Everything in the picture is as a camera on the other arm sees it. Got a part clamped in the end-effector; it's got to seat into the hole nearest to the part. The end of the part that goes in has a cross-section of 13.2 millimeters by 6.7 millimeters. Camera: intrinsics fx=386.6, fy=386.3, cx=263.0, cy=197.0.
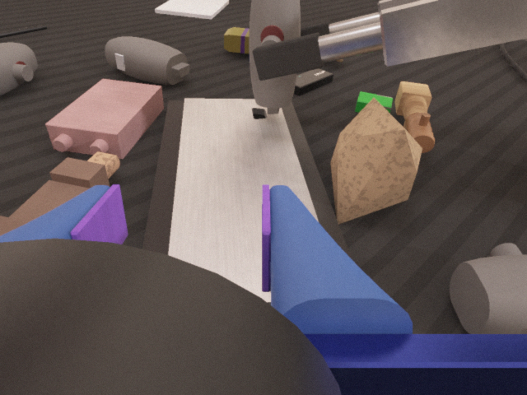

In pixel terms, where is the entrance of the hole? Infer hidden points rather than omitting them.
(259, 113)
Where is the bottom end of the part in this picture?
(273, 109)
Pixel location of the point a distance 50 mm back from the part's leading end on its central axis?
(275, 20)
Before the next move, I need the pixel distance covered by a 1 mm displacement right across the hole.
1.7
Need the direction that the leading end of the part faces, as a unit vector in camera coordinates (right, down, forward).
[0.00, 0.79, 0.62]
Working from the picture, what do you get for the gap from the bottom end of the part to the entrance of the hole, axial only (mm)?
3.1 mm
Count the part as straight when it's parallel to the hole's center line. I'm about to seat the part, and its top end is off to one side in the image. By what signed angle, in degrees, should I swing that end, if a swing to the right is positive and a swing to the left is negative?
4°
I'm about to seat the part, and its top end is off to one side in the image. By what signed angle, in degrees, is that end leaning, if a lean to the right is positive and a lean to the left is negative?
-4°
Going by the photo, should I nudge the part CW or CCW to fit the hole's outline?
Nudge it 13° CCW.
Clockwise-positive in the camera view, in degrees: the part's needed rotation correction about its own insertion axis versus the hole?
-13°
